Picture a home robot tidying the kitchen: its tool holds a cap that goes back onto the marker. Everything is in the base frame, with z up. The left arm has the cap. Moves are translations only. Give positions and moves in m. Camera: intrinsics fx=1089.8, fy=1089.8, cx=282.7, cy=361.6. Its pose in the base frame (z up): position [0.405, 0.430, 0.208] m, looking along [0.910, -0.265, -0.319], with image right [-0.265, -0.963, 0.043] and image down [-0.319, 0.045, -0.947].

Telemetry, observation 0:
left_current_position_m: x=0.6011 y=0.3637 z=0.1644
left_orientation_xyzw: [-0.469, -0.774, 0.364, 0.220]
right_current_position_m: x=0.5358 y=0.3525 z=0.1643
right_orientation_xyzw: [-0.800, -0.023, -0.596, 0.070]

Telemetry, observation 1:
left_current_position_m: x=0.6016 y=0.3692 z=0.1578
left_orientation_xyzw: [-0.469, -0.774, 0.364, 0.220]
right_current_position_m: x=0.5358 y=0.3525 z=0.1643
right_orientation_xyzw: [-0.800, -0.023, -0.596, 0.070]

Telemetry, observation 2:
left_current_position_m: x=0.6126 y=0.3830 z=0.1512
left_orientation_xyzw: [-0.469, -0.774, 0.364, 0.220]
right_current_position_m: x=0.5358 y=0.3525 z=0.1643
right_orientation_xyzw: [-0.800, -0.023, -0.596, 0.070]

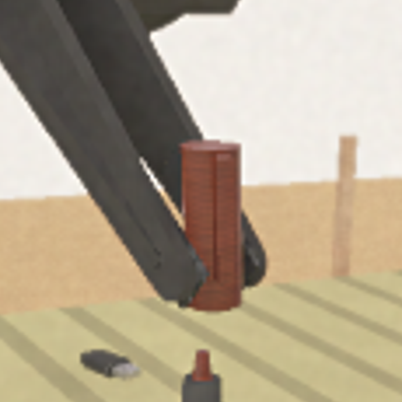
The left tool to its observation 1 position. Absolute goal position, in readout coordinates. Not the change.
x=0.6016 y=0.3692 z=0.1578
